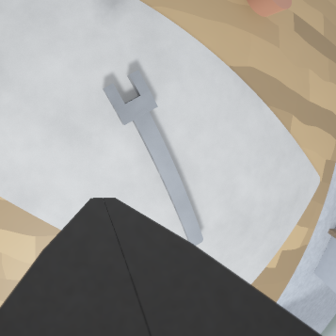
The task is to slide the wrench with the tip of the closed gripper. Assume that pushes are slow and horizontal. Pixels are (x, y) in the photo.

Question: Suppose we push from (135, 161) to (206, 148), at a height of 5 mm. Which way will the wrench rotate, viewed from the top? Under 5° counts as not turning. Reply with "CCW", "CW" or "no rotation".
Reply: CW
